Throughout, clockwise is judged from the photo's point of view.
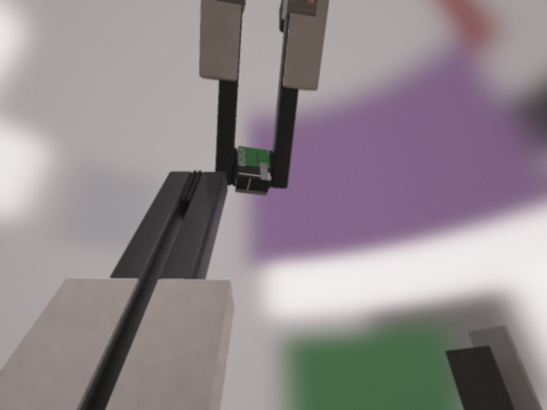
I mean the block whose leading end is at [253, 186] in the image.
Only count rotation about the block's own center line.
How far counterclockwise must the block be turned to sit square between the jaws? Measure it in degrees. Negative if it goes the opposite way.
5
